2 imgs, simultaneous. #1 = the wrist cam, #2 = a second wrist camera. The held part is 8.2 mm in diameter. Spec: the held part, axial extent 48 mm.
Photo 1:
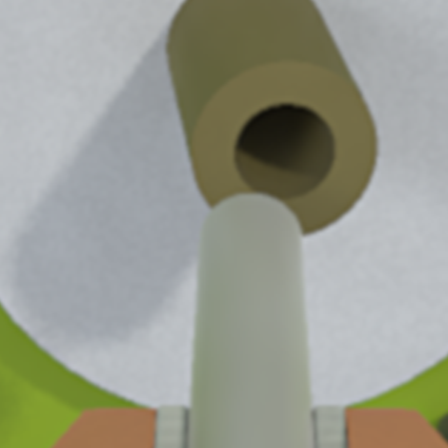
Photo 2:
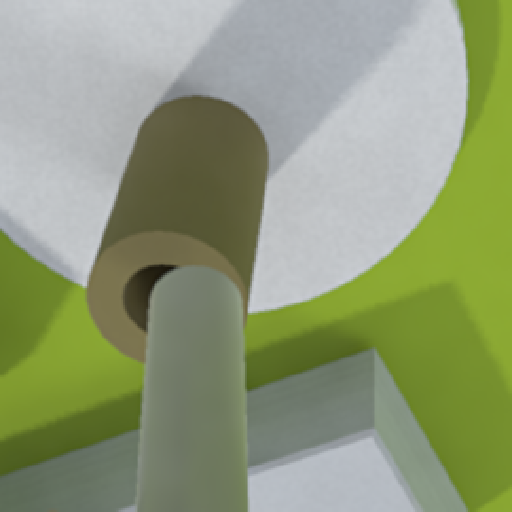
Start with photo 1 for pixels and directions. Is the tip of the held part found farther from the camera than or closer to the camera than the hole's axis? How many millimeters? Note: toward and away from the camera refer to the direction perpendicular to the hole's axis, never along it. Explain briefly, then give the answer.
Photo 1: tip at (250, 241), hole at (284, 151)
Photo 2: tip at (195, 305), hole at (166, 301)
Let g be the gap along the axis, d the offset away from photo 1's camera, and s the offset to the right in photo 1
s ≈ -4.9 mm
In photo 1 it looks 5.8 mm out along the axis: 0.38 g + 0.93 d + 0.04 s = 5.8
In photo 2 it looks -0.4 mm out along the axis: 0.6 g - 0.71 d + 0.37 s = -0.4
Solving: g = 6.7 mm, d = 3.7 mm
Final answer: 3.7 mm farther
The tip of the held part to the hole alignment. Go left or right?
right
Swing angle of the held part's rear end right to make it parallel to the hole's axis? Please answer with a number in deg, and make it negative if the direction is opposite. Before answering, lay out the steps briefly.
Tip at (250, 241)
30 mm back along its center line: (250, 429)
If it were straight, that would be at (302, 425)
The difference has a component of 50.8 px left
At about 15.31 px/mm, that's 50.8 / 15.31 = 3.3 mm
Its rear end leans asin(3.3 / 30) = 6° that way, so its tip points right
Final answer: 6
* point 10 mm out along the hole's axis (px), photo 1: (301, 197)
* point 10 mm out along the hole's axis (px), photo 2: (150, 369)
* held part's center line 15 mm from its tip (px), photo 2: (193, 420)
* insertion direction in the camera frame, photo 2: [0.15, -0.36, 0.92]
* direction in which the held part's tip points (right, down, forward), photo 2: [0.04, -0.36, 0.93]
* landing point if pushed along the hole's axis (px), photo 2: (204, 261)
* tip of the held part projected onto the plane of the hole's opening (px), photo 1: (241, 208)
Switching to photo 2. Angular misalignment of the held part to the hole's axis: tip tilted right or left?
left
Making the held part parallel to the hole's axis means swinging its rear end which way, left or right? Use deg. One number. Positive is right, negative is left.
-6
